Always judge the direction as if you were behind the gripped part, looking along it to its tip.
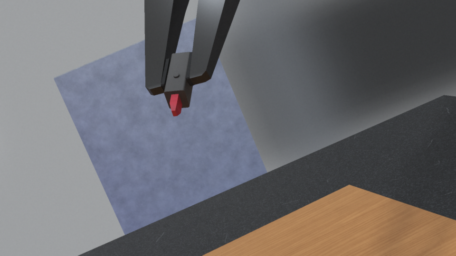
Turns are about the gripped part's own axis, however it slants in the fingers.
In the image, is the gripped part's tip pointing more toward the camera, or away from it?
toward
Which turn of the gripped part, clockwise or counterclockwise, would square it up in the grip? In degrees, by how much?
clockwise, 12°
